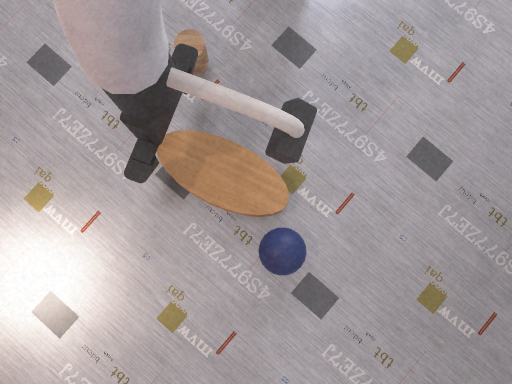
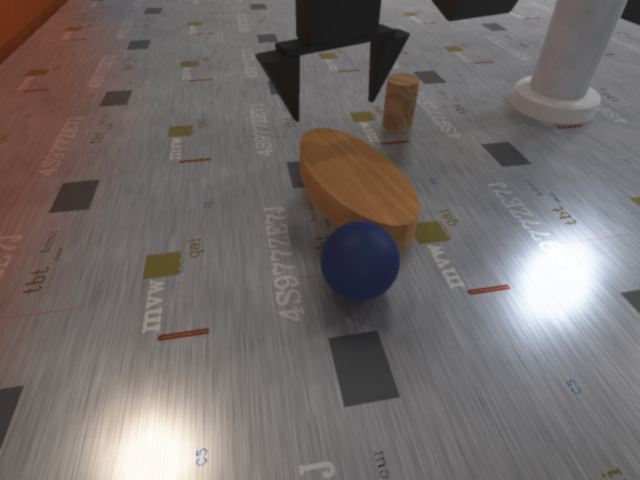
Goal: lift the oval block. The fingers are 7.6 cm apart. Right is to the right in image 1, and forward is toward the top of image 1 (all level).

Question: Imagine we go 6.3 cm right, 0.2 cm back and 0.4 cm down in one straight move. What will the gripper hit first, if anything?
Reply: Nothing
